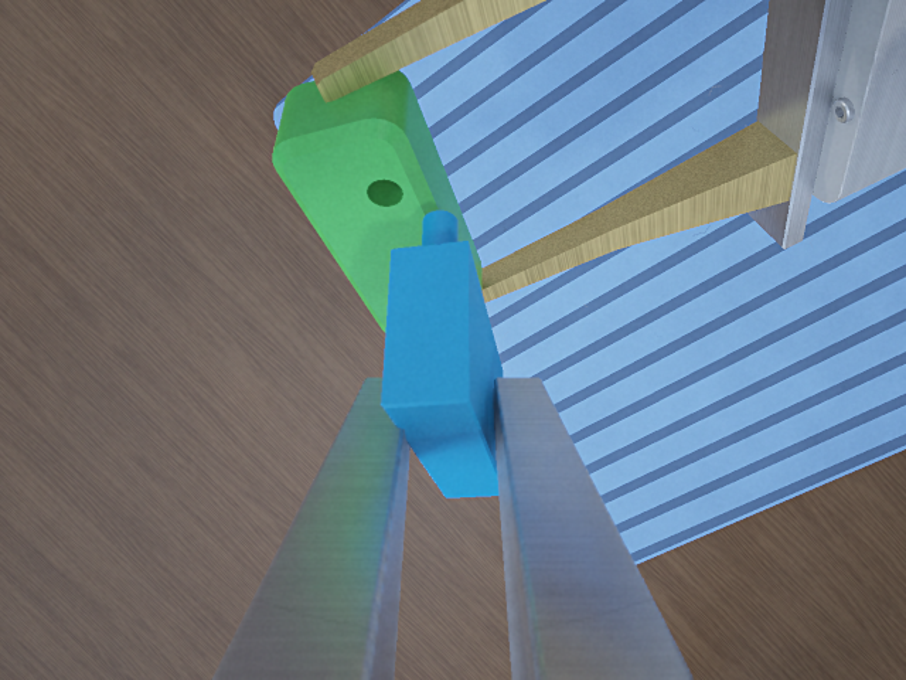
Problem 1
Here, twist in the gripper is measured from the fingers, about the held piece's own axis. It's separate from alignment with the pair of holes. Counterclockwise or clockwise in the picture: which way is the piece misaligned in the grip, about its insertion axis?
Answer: counterclockwise

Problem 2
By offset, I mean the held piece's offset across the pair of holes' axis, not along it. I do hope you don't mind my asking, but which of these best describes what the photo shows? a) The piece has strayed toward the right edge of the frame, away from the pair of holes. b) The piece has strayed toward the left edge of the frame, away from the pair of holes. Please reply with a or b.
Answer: a

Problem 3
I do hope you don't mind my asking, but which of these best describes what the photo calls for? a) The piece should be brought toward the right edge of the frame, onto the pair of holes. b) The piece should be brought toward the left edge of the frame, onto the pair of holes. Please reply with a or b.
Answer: b

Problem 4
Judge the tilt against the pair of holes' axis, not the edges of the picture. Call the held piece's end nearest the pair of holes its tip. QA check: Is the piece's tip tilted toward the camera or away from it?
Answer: The tip is tilted 5.2° toward the camera.

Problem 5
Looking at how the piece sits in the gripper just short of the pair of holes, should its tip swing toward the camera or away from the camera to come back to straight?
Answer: Its tip should swing 5.2° away from the camera.

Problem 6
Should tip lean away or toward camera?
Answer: away

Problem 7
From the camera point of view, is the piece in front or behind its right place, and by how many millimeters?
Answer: Behind, 1 mm

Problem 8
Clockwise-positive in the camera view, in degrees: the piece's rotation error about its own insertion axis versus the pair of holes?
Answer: 6.0°
